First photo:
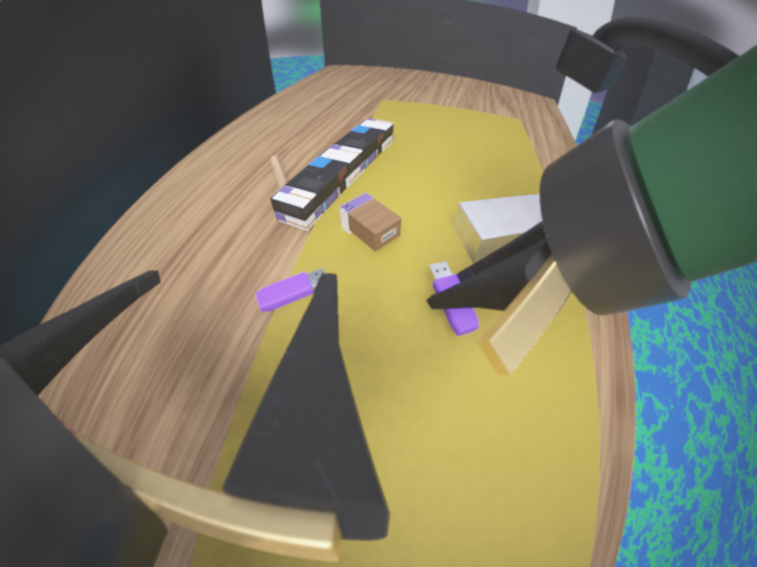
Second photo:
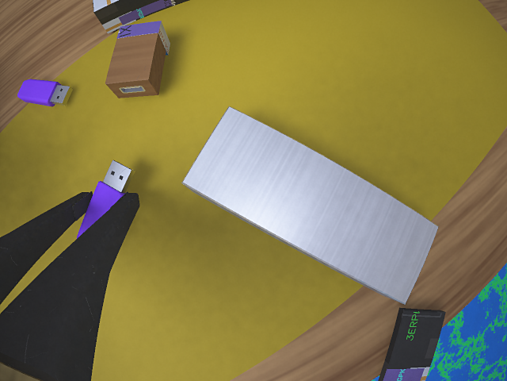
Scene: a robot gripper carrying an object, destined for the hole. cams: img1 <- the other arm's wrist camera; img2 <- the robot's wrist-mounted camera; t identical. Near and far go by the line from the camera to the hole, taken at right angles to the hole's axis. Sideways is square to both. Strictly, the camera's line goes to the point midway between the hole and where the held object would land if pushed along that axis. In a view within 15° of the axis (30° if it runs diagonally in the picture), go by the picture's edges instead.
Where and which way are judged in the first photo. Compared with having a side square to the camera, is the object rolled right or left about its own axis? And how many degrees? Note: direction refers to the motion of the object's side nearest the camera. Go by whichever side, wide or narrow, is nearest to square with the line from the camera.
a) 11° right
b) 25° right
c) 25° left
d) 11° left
b

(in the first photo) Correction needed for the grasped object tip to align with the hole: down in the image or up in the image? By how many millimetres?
3.9 mm down

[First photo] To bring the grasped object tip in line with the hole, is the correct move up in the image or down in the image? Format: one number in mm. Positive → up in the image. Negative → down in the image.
-3.9

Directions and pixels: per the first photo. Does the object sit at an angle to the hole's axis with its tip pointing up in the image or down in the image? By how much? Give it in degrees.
23° up

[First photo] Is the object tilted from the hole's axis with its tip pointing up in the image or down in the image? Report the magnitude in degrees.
23° up

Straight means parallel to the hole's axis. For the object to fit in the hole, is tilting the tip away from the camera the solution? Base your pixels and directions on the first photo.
No

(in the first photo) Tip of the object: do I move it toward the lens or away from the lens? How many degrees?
Toward the lens, 11°

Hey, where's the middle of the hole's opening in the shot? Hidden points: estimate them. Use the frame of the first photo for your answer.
(388, 234)

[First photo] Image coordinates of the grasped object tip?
(436, 264)

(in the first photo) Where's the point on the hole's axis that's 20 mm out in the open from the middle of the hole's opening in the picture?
(408, 250)

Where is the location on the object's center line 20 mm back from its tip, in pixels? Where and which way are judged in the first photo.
(449, 290)

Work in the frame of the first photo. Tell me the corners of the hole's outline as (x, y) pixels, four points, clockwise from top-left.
(382, 236), (395, 228), (394, 233), (382, 241)

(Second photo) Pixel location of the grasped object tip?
(124, 165)

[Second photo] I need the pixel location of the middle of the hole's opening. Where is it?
(132, 89)

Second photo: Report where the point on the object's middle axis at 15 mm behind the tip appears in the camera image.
(111, 193)

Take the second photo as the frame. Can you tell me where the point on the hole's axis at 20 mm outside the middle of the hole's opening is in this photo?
(126, 123)

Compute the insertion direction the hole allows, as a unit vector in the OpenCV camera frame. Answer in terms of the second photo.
[0.02, -0.99, 0.15]

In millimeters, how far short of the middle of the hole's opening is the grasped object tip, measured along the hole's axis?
42.4 mm

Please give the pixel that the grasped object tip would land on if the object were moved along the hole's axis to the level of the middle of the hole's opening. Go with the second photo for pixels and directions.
(135, 86)

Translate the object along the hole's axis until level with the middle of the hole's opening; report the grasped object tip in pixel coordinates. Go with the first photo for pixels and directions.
(391, 230)

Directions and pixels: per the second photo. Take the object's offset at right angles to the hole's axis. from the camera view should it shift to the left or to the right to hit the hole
to the left

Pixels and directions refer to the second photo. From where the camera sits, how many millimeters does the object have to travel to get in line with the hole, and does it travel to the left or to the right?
1.6 mm, to the left
